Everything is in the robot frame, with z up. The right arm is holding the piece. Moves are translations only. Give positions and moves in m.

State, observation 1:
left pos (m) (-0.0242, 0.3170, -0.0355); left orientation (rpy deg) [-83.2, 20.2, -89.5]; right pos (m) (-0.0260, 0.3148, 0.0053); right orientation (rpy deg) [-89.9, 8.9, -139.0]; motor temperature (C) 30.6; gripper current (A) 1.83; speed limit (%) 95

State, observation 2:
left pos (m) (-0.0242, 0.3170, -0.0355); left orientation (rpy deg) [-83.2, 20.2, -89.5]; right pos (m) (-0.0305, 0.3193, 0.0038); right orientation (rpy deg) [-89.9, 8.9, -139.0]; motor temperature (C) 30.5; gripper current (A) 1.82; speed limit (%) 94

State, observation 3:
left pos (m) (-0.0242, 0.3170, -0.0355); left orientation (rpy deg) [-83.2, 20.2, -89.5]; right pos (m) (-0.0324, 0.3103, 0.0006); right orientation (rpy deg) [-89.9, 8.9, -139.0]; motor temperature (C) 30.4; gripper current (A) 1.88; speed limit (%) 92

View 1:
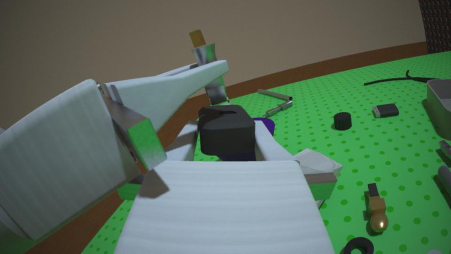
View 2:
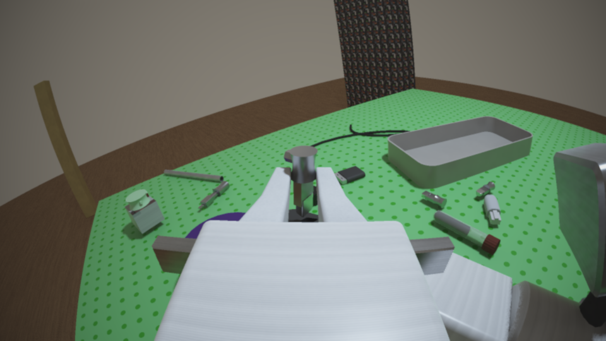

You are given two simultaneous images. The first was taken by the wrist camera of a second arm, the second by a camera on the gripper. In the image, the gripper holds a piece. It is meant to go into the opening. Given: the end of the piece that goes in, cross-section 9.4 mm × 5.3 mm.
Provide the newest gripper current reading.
1.88 A
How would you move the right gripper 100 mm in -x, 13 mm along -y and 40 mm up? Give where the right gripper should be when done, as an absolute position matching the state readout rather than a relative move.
(-0.1324, 0.2973, 0.0406)
